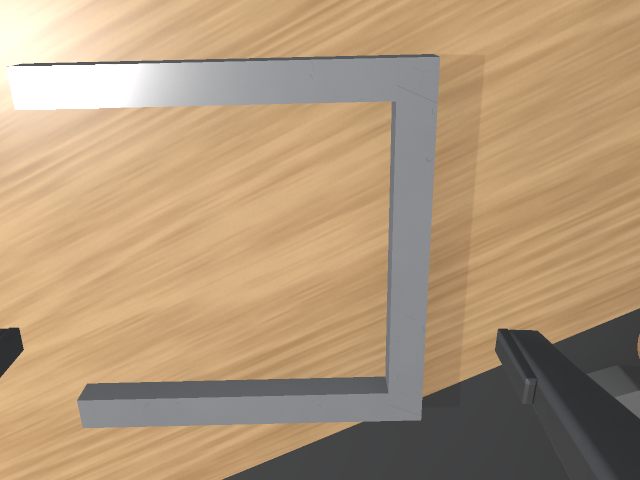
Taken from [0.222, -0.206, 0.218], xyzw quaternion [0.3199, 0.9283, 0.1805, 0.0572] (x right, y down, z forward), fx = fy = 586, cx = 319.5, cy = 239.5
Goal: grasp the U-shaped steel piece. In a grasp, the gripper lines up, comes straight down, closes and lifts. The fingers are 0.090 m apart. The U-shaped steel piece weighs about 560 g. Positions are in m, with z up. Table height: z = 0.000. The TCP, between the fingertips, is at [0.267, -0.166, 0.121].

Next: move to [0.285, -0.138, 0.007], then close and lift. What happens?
A finger hits the U-shaped steel piece on the way in.

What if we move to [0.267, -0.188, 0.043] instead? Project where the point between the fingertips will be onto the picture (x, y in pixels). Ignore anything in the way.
[235, 152]

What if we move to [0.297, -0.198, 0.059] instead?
[125, 200]

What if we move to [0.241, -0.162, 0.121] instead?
[382, 275]

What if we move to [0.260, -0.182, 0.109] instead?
[239, 229]

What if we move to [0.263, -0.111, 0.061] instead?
[400, 349]

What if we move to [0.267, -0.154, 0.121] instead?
[299, 379]
